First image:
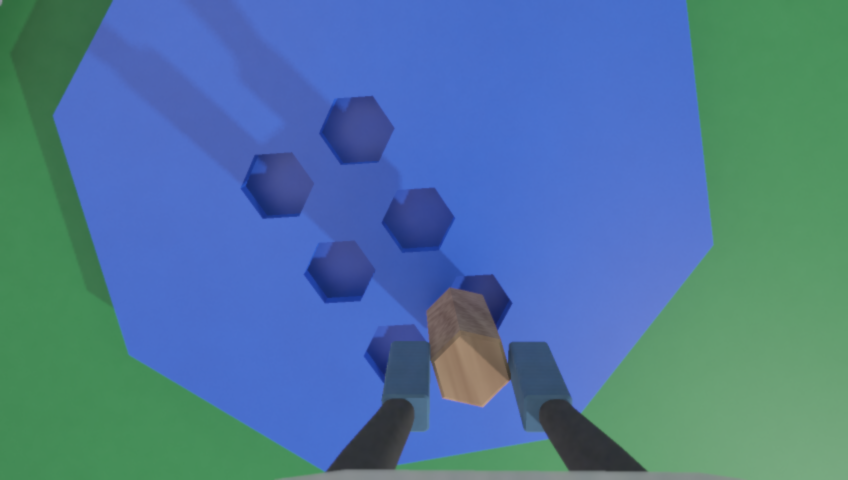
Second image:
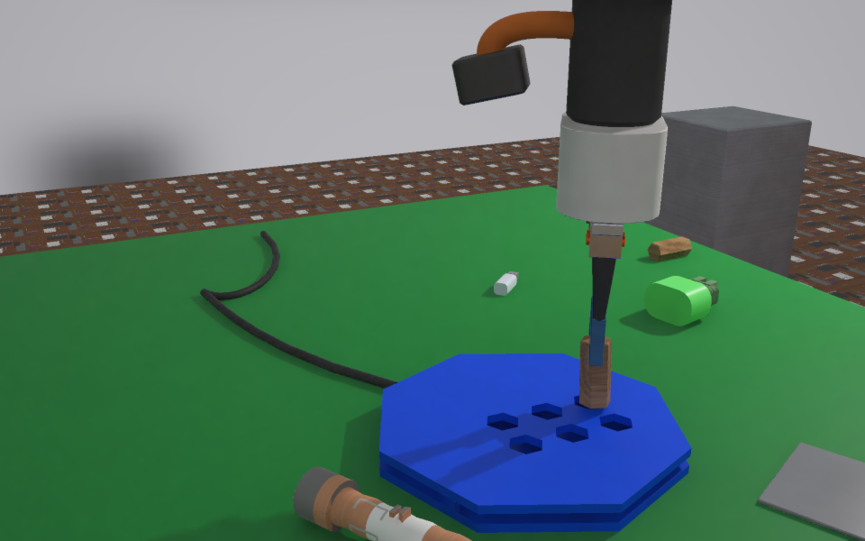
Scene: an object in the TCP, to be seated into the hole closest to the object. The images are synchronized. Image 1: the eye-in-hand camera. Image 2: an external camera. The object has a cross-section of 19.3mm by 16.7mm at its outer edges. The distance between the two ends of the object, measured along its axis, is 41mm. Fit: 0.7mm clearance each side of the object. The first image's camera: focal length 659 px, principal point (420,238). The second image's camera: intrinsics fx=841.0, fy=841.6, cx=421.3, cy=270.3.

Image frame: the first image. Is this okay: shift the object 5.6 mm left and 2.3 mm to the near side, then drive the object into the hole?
Not yet. That move goes the wrong way. Swing the object's tail end 2.4° left and 2.5° to the far side, pivoting on its tip. Turn it 17.7° counterclockwise, as seen from its tail end. Shift the object 5.6 mm right and 2.3 mm to the near side. Then slide it straight in.
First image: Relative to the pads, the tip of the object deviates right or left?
Left
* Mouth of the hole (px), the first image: (476,305)
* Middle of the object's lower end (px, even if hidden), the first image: (458,317)
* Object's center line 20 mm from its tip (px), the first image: (464,340)
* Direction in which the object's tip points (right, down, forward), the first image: [-0.01, -0.17, 0.99]
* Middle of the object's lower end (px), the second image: (594,403)
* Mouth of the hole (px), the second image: (589,401)
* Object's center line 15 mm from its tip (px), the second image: (595,380)
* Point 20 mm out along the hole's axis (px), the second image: (591,372)
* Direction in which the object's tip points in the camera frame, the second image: [0.04, 0.95, 0.30]
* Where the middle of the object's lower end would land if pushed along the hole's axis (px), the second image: (594,405)
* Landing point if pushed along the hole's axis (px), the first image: (458,315)
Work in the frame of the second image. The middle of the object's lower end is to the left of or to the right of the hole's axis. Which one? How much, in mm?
3.3 mm right
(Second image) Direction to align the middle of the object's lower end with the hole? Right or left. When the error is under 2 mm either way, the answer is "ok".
Left
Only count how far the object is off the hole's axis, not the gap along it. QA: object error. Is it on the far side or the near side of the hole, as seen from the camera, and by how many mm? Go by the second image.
Near side, 5.0 mm
